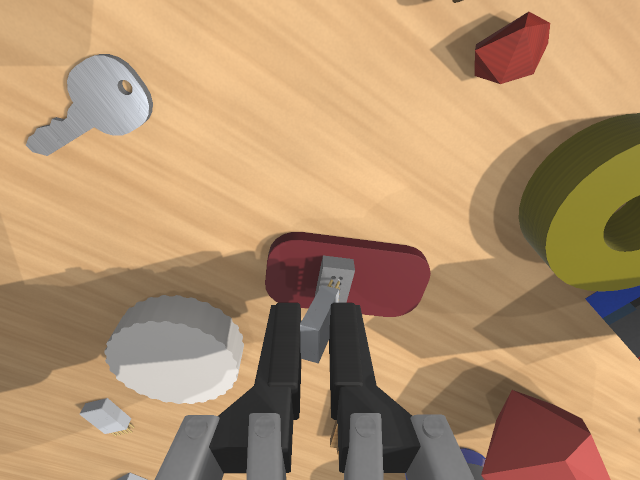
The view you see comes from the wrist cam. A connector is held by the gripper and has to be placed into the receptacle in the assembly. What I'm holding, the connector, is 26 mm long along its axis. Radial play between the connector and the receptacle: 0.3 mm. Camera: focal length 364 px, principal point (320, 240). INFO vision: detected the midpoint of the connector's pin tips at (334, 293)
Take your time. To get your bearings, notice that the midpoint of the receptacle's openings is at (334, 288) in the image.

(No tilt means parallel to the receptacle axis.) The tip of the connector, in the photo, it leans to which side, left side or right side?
right

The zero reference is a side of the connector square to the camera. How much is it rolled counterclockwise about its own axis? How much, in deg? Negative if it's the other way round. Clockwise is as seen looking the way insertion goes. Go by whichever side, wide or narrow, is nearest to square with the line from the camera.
+18

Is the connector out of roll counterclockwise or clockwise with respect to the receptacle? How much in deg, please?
8° counterclockwise

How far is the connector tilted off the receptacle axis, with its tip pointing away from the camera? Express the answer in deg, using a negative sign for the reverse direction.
+6

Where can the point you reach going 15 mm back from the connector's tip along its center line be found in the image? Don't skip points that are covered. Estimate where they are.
(321, 320)

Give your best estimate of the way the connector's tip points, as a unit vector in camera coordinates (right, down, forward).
[0.32, -0.46, 0.83]

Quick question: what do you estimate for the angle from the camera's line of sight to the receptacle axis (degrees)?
42

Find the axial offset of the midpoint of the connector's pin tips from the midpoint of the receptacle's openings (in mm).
2.2

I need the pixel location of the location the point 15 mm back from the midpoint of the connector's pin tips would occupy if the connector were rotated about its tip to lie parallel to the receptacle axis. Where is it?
(336, 325)

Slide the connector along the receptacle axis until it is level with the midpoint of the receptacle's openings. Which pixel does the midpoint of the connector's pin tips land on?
(334, 288)
